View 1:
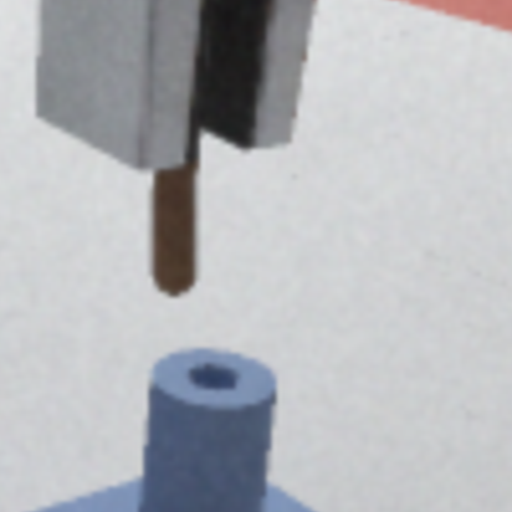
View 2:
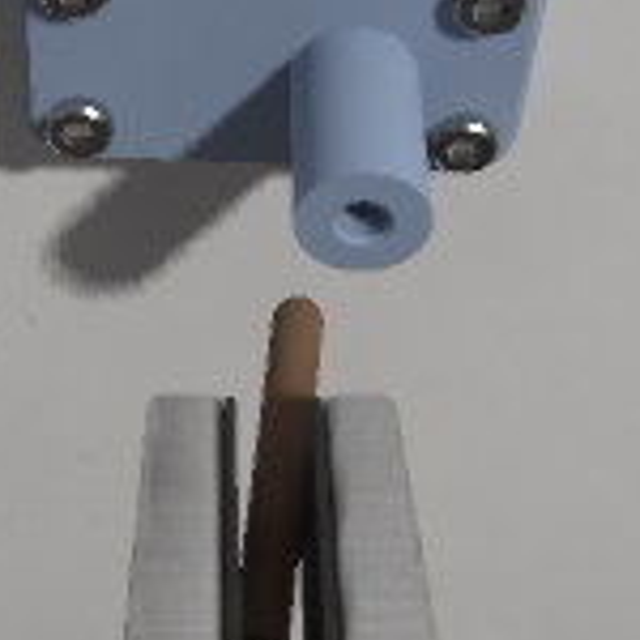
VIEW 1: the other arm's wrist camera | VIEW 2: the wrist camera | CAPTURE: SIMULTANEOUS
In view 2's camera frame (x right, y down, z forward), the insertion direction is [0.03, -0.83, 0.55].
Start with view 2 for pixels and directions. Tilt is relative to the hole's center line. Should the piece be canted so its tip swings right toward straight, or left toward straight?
Left
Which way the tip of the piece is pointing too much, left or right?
It points too much to the right.
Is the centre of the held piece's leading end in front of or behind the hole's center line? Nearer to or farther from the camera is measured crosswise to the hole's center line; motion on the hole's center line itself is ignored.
in front
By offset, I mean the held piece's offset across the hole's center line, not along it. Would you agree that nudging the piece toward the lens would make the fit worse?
Yes
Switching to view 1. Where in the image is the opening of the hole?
[214, 377]
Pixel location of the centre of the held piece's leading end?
[174, 293]
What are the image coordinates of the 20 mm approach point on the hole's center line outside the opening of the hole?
[233, 184]
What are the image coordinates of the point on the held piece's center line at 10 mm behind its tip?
[175, 196]
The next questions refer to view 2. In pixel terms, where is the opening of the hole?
[363, 223]
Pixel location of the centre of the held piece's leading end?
[299, 303]
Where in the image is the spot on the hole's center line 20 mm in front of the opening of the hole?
[372, 403]
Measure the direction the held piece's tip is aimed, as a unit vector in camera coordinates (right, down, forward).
[0.13, -0.83, 0.54]
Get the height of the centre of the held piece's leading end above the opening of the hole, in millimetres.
10.0 mm
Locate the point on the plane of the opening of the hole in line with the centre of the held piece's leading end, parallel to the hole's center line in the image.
[298, 217]
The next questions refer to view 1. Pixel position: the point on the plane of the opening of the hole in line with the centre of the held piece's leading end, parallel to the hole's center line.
[165, 389]
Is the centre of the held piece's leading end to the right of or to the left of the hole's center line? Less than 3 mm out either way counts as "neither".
left
